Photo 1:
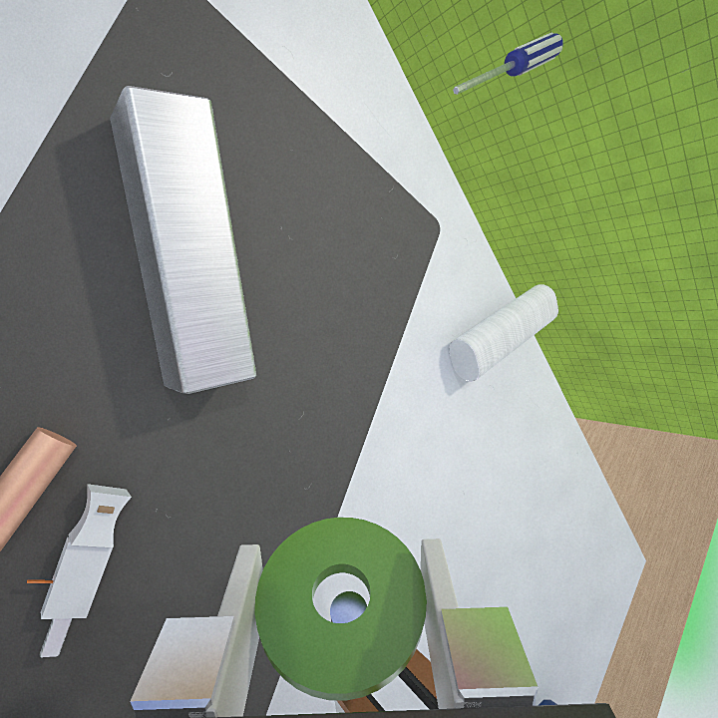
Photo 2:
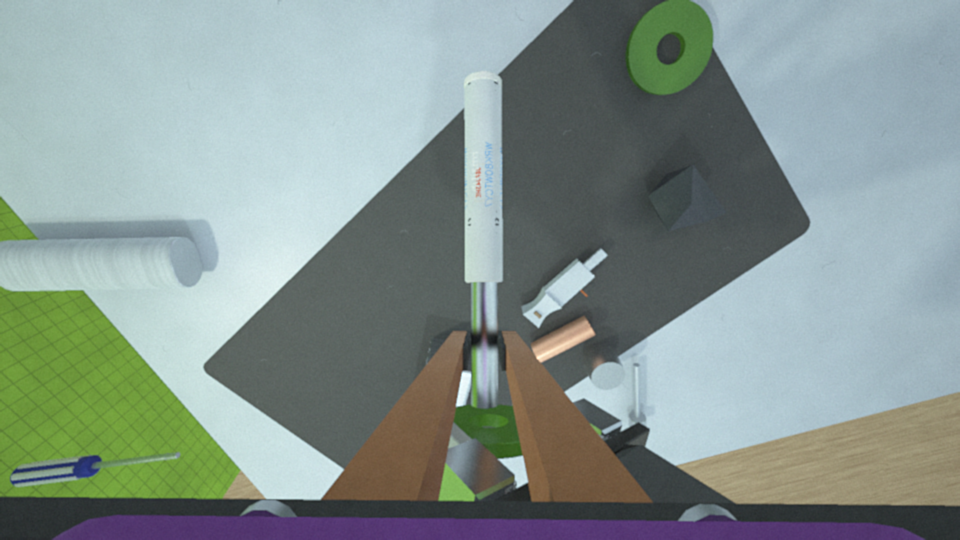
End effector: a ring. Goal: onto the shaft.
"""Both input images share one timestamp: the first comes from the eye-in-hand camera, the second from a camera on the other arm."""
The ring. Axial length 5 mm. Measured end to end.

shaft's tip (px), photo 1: (348, 610)
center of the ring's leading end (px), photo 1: (341, 600)
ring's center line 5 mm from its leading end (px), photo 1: (341, 592)
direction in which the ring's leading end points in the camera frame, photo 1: [-0.01, 0.79, 0.61]
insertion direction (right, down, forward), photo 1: [0.01, 0.79, 0.61]
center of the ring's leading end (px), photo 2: (488, 420)
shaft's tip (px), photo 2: (484, 404)
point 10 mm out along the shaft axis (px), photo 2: (484, 428)
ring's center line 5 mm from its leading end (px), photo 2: (488, 432)
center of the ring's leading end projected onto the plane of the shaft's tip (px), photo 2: (488, 403)
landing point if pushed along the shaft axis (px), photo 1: (342, 611)
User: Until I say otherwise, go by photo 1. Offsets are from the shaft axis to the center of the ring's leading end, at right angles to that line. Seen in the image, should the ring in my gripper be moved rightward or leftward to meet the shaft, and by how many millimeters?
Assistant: Rightward, 2 mm
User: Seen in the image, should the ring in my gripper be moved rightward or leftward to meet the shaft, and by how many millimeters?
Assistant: Rightward, 2 mm
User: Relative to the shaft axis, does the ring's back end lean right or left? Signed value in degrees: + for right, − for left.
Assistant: +1
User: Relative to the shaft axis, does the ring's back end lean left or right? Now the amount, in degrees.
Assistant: right, 1°
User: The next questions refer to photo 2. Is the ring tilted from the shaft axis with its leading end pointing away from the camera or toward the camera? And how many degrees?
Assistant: away, 1°
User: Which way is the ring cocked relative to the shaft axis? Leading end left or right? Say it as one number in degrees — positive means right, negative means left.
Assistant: +1
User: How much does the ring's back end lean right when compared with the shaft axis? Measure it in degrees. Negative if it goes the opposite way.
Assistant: -1
